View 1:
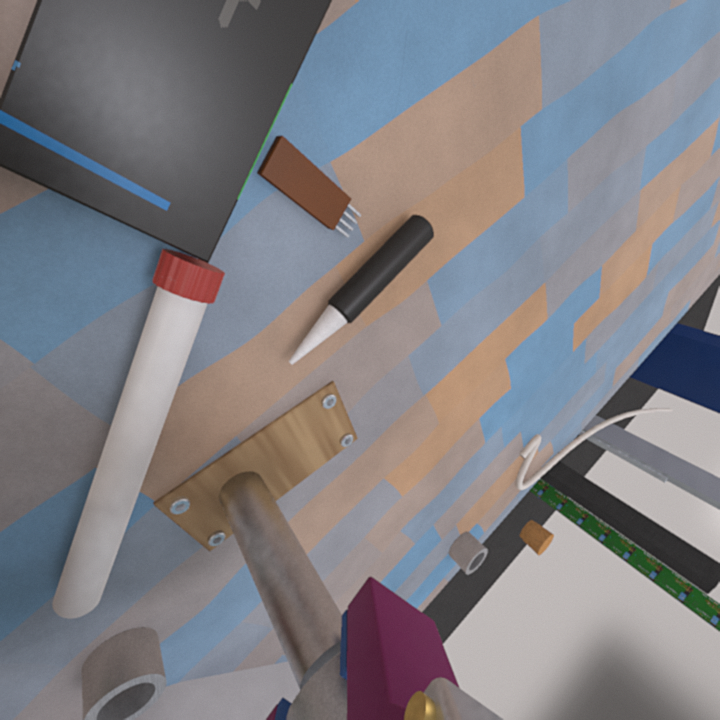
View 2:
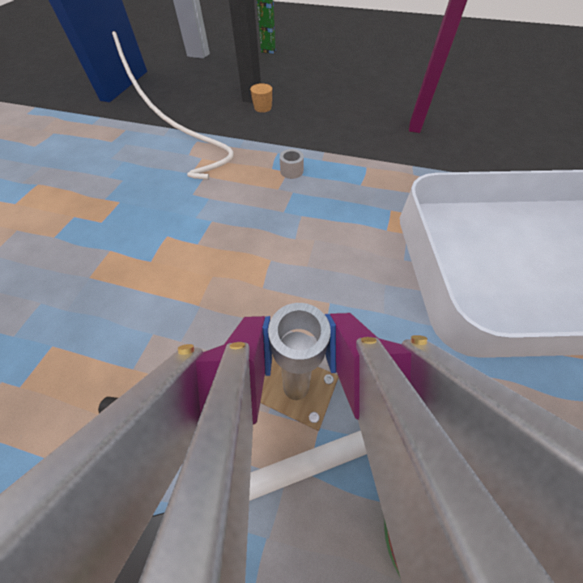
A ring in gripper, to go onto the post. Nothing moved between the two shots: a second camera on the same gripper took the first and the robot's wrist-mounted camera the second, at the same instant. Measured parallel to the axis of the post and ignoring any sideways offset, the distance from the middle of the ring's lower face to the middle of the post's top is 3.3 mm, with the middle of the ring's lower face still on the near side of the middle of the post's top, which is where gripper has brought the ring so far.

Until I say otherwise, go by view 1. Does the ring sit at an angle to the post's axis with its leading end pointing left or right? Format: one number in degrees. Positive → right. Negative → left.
0
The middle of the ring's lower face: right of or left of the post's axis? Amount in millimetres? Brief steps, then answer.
Leading end at (333, 682), post at (329, 664)
Gap along the axis ≈ 3.3 mm
Pushed straight on, it lands at (326, 668)
Its miss has a component of 4.9 px left
Scale that way ≈ 4.63 px/mm
Offset = 4.9 / 4.63 = 1.1 mm
=> Left, 1.1 mm
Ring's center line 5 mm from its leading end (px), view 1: (344, 704)
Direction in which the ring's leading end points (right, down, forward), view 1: [-0.57, -0.40, 0.72]
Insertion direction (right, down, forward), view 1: [-0.57, -0.40, 0.72]
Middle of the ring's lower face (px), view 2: (298, 346)
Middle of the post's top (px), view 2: (296, 348)
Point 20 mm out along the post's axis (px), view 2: (297, 329)
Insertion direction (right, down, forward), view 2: [0.00, 0.54, 0.84]
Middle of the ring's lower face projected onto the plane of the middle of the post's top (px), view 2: (298, 349)
